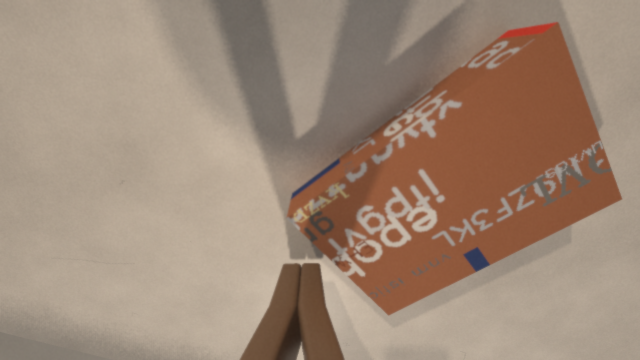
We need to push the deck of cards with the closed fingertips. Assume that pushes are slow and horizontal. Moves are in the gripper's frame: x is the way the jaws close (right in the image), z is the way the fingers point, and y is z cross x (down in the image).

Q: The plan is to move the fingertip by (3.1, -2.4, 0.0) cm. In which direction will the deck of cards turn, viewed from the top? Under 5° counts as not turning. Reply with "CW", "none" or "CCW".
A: none

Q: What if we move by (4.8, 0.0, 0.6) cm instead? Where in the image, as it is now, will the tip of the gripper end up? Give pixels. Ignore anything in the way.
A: (416, 271)

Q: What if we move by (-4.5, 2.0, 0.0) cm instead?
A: (205, 319)
